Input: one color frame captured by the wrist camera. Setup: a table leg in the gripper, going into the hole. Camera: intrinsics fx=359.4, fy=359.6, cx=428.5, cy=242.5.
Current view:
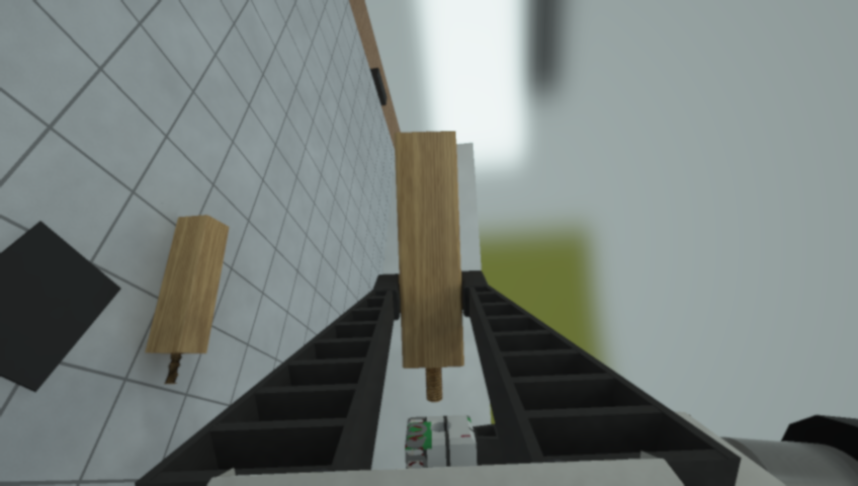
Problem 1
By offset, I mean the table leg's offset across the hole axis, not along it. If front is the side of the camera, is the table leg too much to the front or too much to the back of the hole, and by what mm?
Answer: Too much to the back, 2 mm.
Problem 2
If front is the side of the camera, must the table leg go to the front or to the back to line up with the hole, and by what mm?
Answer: To the front, 2 mm.
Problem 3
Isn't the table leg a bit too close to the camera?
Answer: No
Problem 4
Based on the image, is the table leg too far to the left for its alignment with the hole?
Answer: Yes
